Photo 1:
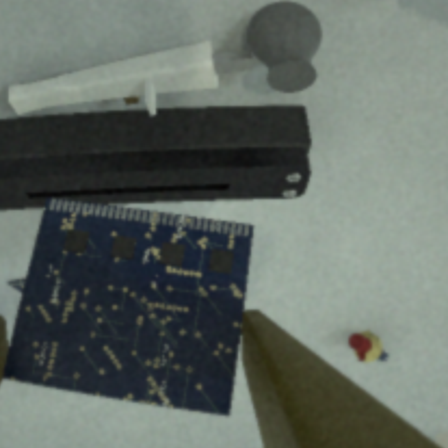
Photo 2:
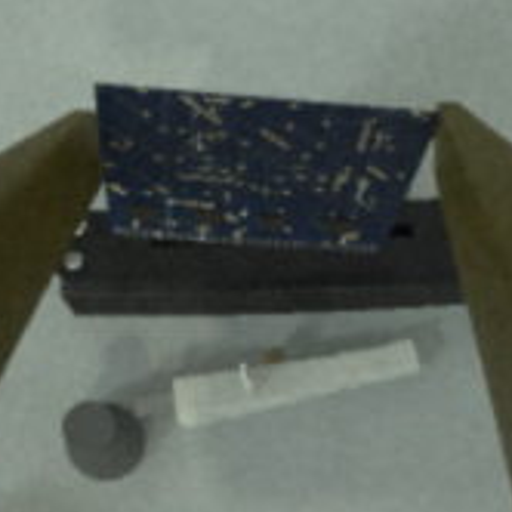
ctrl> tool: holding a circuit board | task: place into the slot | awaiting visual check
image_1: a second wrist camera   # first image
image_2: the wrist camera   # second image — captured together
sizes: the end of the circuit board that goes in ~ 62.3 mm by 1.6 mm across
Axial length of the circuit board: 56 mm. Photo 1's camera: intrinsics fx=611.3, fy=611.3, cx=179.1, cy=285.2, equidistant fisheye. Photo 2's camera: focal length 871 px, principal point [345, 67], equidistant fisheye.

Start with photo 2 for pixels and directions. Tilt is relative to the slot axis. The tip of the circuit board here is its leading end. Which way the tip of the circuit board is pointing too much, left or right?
It points too much to the left.
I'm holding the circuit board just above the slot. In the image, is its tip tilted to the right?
No
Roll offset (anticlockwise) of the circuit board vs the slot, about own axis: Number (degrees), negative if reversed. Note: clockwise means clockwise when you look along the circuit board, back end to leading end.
-1.2
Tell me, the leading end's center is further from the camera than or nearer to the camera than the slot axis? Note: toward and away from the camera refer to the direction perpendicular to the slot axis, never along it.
Nearer
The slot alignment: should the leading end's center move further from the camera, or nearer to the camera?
Further
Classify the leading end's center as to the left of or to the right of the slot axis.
Left
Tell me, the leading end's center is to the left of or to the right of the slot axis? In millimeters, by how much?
8.4 mm left
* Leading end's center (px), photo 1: [148, 211]
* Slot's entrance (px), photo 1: [127, 190]
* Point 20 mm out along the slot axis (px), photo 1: [126, 248]
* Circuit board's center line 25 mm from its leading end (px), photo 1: [133, 290]
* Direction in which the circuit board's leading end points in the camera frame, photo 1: [0.15, -0.93, 0.35]
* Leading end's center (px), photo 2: [246, 242]
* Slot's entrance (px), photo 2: [281, 236]
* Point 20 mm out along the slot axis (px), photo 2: [274, 196]
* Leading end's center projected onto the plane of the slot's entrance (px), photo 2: [251, 263]
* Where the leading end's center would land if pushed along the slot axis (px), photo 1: [148, 177]
